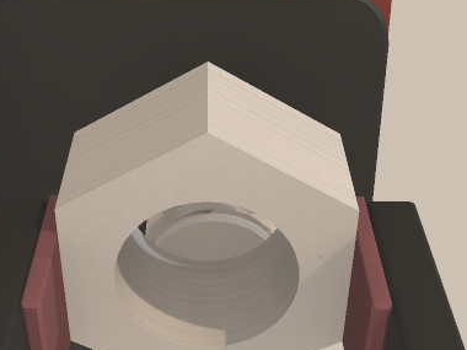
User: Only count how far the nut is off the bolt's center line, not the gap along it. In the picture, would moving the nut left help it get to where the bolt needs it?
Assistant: No

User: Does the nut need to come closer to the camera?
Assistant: No.

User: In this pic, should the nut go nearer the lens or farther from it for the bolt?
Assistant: Farther

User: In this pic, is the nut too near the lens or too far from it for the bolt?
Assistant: Too near
